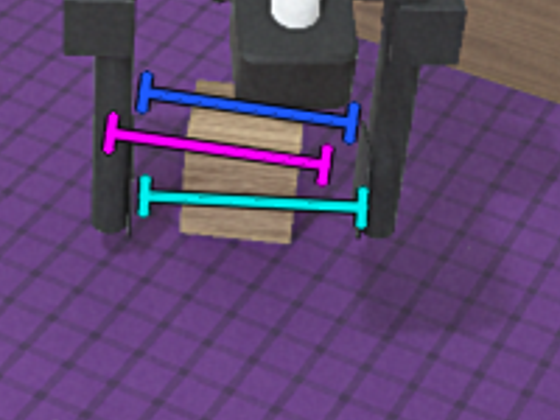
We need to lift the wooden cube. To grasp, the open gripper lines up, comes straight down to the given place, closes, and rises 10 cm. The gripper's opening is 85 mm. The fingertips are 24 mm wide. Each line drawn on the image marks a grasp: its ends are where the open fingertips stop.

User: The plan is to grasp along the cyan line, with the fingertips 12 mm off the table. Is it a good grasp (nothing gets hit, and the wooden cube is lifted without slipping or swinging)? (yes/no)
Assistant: yes
